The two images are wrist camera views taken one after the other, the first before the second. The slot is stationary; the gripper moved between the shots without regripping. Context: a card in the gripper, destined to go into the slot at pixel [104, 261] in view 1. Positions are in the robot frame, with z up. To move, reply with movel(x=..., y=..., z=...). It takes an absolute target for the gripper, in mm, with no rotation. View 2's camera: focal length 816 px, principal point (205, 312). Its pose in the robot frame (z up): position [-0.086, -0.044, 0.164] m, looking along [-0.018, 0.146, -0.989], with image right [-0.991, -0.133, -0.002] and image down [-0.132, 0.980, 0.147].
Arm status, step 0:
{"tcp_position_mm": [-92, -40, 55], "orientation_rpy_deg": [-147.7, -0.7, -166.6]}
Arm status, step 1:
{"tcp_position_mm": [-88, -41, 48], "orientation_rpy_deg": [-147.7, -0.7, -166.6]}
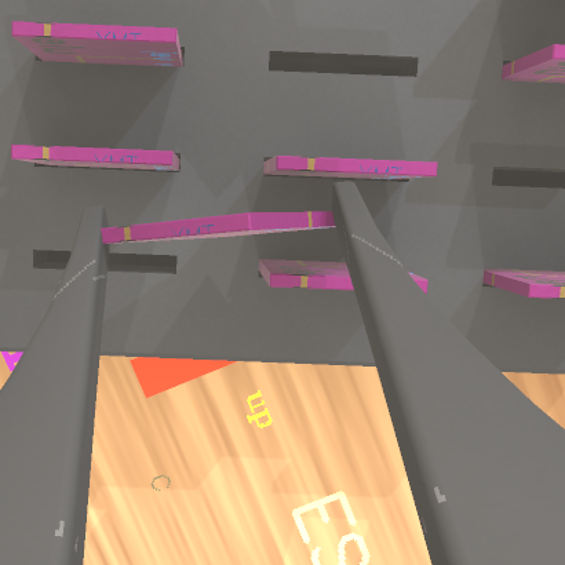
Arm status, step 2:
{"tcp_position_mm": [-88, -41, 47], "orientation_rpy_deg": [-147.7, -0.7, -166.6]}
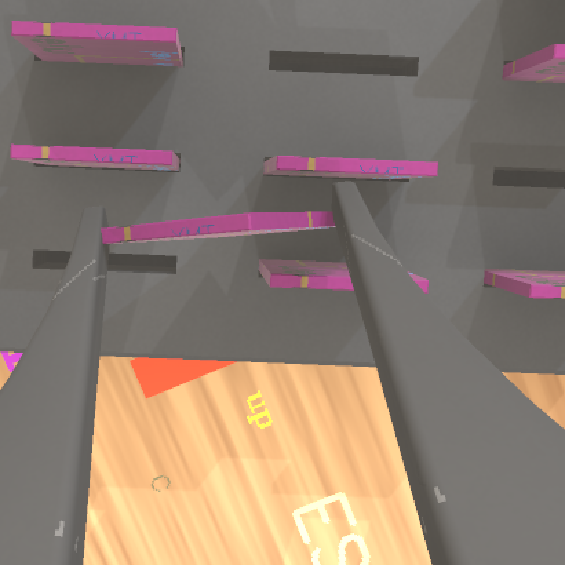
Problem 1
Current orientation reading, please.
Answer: [-147.7, -0.7, -166.6]
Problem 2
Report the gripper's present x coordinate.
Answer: -88 mm
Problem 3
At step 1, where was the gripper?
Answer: [-88, -41, 48]
